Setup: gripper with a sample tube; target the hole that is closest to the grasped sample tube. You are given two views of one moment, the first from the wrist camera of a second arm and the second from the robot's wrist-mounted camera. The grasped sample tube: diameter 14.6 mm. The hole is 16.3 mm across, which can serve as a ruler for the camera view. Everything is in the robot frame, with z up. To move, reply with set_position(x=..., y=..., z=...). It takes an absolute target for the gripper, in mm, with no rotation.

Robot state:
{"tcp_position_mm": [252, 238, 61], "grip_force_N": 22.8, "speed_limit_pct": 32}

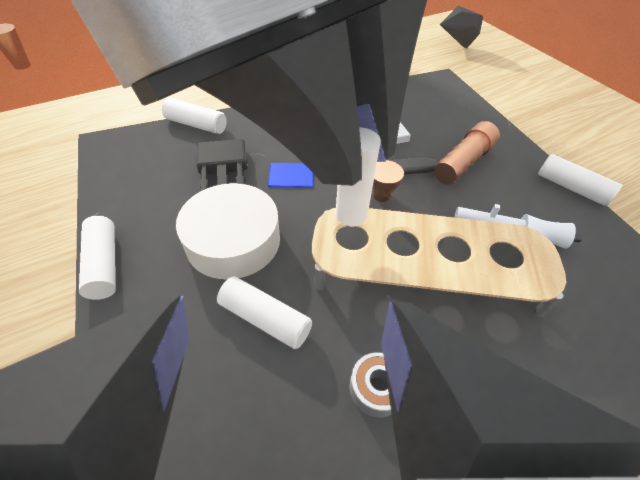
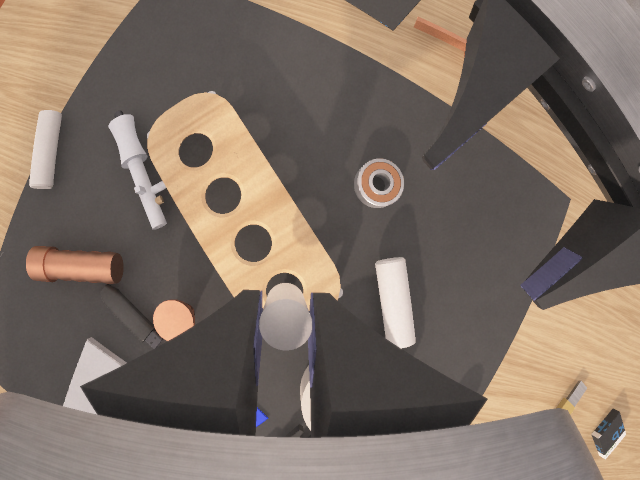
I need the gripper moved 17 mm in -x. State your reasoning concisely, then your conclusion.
Now at [252, 238, 61]
Move by [-17, 0, 0]
x: 252 - 17 = 235
y: 238 + 0 = 238
z: 61 + 0 = 61
So: set_position(x=235, y=238, z=61)
